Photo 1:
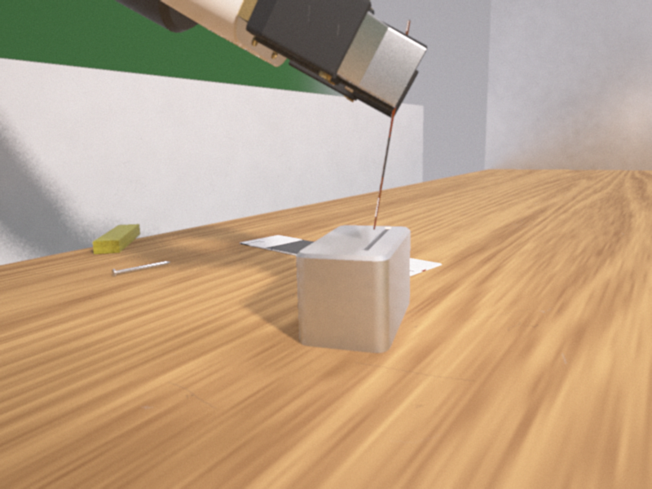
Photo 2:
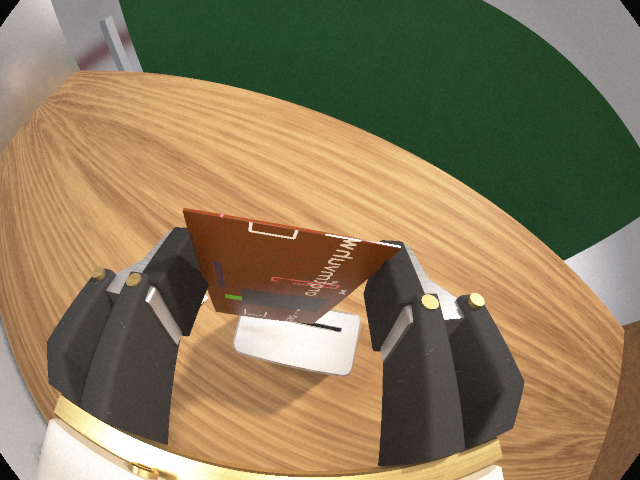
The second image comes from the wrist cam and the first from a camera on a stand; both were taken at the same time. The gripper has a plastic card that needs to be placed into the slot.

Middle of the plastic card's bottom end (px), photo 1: (377, 209)
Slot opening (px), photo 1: (377, 237)
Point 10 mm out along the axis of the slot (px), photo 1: (377, 216)
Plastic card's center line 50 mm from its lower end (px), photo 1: (394, 106)
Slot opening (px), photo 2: (294, 320)
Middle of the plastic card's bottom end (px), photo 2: (265, 318)
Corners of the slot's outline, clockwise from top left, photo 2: (250, 307), (341, 328), (340, 331), (249, 311)
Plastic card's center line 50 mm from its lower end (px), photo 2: (277, 286)
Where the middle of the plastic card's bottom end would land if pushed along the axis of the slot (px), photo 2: (267, 319)
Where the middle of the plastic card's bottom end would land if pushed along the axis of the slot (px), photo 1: (377, 231)
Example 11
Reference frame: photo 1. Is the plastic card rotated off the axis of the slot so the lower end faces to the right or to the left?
Left
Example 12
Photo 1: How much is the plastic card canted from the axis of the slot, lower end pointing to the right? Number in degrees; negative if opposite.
-9
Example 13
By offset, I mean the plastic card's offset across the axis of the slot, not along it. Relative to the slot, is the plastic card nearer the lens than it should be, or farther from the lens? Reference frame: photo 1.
Farther
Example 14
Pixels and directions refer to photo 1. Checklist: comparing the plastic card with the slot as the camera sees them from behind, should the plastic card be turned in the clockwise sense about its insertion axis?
Yes
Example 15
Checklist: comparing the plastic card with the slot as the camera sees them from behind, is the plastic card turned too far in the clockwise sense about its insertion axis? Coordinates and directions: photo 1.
No
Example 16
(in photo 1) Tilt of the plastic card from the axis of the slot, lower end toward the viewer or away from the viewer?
Away
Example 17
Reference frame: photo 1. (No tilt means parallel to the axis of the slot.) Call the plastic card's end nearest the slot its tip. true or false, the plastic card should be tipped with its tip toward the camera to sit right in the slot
true
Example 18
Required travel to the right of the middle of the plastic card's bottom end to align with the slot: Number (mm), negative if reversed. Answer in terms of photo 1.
0.2
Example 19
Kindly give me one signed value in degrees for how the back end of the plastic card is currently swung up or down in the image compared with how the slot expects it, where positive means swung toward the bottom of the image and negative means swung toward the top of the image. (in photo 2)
-9°
